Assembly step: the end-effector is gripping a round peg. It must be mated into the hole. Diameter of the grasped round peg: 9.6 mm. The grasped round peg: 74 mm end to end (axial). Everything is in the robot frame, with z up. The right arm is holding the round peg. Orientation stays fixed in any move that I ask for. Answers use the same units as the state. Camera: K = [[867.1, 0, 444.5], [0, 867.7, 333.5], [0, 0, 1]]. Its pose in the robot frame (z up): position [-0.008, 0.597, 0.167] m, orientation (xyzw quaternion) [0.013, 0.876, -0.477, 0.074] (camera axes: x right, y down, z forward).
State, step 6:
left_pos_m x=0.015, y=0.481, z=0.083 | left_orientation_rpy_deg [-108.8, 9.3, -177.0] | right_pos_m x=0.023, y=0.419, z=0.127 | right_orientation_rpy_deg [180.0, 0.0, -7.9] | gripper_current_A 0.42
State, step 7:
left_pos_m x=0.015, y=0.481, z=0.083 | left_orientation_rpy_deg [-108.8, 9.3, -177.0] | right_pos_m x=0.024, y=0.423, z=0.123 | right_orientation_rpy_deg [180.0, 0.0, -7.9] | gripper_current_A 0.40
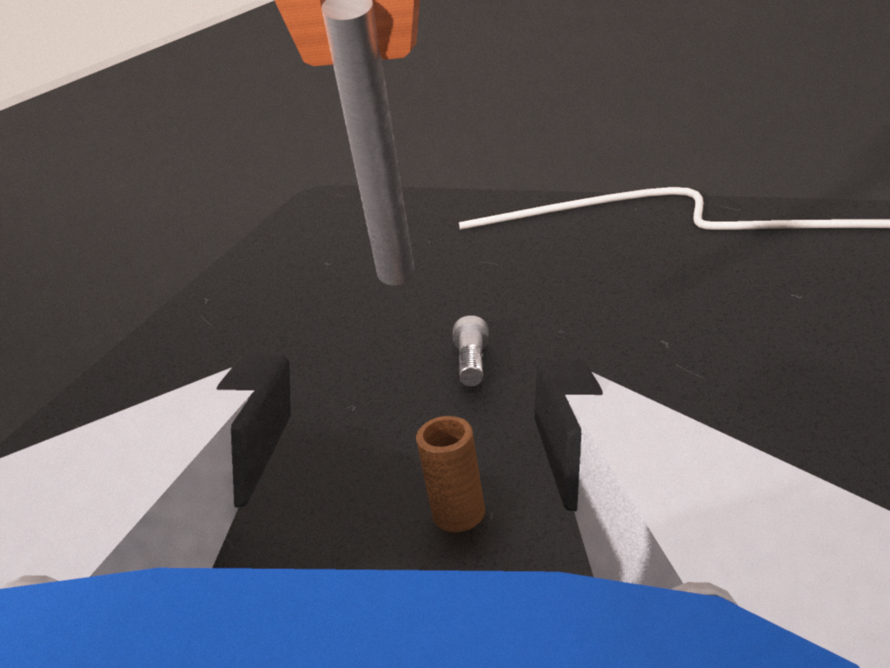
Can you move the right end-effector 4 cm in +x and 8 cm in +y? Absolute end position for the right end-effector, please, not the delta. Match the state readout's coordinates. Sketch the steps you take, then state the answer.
Now at x=0.024, y=0.423, z=0.123
Move by x=0.040, y=0.080, z=0.000
x: 0.024 + 0.040 = 0.064
y: 0.423 + 0.080 = 0.503
z: 0.123 + 0.000 = 0.123
Answer: x=0.064, y=0.503, z=0.123

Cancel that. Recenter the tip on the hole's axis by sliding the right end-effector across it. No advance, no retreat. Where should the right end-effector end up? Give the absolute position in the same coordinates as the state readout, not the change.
x=0.016, y=0.444, z=0.123
